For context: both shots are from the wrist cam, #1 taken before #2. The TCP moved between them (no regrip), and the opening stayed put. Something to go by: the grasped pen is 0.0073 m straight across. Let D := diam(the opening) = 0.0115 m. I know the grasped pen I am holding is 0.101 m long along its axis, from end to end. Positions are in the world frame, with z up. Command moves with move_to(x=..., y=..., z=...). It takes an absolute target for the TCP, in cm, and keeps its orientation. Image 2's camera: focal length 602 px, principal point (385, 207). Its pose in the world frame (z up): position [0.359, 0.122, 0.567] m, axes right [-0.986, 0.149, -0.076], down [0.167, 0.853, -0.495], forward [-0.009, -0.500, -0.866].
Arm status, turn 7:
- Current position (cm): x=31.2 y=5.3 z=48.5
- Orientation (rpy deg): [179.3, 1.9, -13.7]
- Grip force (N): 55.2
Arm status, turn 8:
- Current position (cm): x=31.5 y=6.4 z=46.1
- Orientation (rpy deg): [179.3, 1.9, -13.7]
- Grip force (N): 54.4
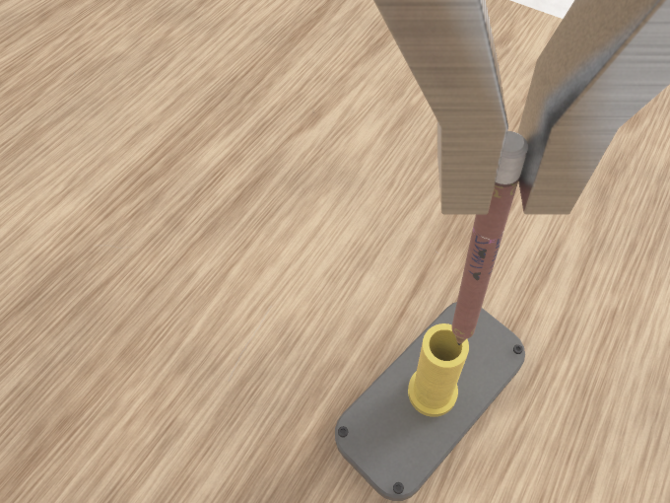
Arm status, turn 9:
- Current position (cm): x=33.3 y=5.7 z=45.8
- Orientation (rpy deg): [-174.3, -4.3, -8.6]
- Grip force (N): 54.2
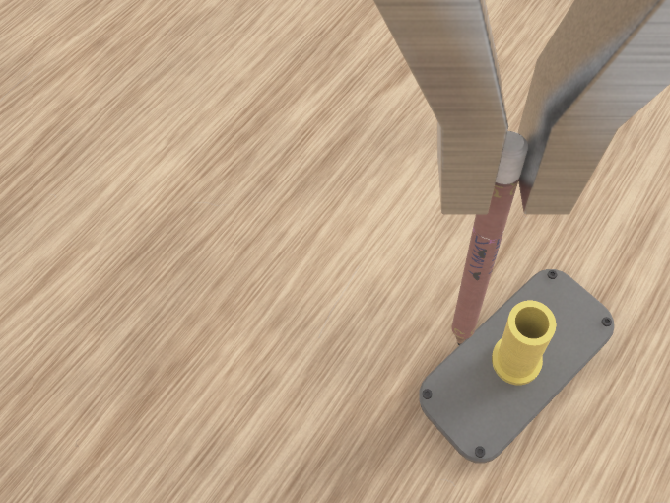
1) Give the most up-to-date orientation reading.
[-174.3, -4.3, -8.6]

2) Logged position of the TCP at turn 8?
x=31.5 y=6.4 z=46.1

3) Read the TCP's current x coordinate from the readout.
33.3 cm
